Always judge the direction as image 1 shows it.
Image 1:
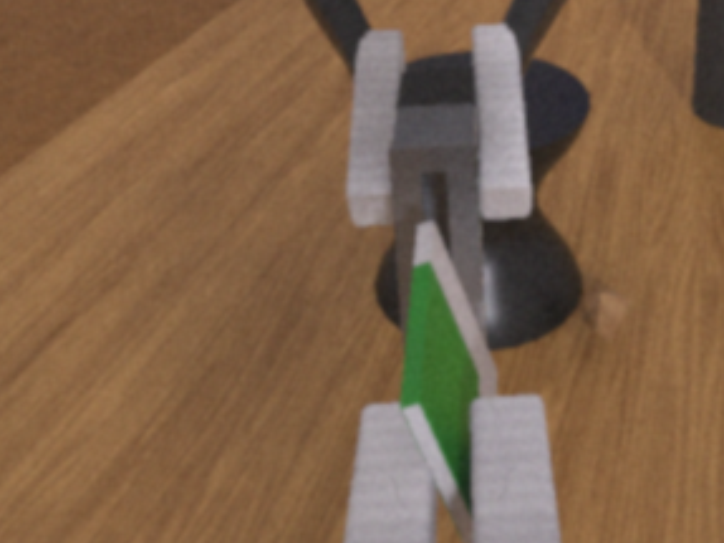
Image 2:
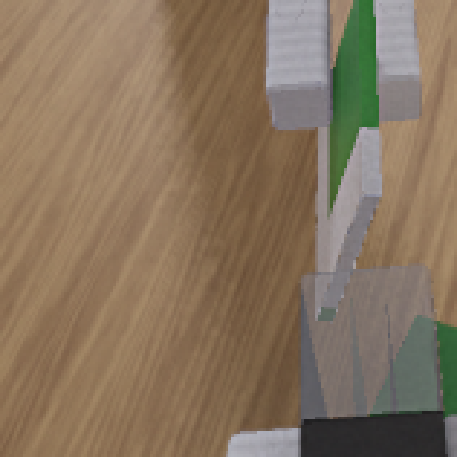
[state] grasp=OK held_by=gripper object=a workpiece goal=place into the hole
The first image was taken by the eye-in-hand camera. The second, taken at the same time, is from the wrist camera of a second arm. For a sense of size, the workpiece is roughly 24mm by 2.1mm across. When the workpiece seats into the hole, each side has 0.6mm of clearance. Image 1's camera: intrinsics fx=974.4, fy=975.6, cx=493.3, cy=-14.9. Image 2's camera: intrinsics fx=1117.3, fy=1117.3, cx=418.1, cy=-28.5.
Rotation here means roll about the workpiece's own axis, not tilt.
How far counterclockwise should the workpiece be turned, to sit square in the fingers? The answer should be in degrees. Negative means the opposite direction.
-17
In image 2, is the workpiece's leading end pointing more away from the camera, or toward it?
Toward
